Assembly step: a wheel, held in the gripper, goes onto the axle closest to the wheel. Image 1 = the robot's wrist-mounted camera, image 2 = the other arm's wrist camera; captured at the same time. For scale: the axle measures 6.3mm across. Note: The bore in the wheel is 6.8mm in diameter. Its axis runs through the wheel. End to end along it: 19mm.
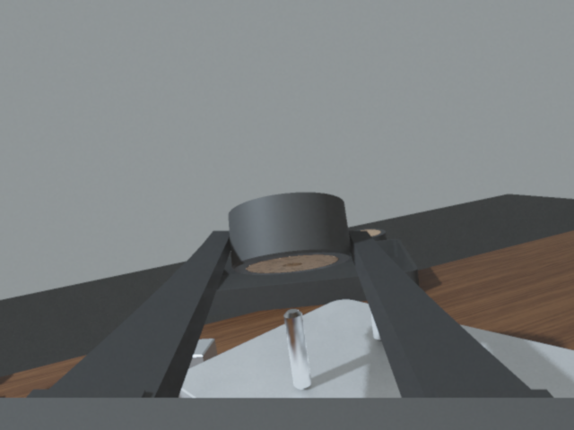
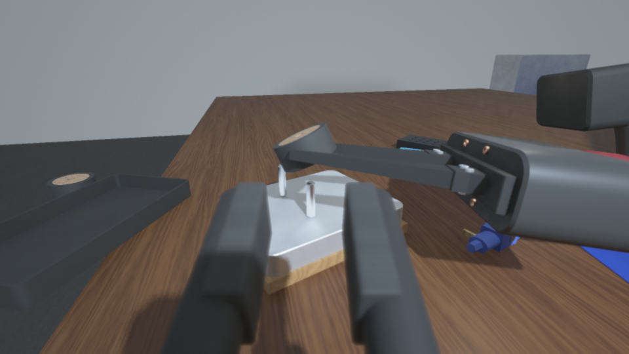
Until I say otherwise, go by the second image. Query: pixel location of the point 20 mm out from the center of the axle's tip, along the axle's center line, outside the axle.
(310, 155)
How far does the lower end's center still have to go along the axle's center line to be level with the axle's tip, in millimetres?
16.2 mm
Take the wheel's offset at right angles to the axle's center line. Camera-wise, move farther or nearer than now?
Nearer
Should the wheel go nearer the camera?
Yes
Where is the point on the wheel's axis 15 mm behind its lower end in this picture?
(301, 140)
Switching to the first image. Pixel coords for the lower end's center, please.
(292, 264)
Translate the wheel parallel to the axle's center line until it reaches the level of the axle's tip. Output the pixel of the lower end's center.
(298, 310)
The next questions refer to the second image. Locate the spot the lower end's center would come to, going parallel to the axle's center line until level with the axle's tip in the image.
(310, 180)
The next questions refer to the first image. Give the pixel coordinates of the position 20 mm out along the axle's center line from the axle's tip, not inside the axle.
(284, 254)
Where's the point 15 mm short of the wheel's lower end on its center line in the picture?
(287, 222)
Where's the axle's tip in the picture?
(292, 311)
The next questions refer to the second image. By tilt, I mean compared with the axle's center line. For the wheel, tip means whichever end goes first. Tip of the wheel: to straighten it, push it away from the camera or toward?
Away
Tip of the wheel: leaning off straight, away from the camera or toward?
Toward
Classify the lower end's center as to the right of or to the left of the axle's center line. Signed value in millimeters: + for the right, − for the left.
0.3
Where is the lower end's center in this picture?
(310, 159)
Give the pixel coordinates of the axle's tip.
(310, 181)
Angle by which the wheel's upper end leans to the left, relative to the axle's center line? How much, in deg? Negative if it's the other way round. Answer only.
24
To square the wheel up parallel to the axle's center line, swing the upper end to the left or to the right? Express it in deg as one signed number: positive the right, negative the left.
24
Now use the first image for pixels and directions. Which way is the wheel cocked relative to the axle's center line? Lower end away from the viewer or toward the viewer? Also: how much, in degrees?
Toward, 24 deg
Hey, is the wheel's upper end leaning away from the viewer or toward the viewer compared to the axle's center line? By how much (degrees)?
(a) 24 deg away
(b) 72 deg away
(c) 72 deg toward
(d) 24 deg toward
a
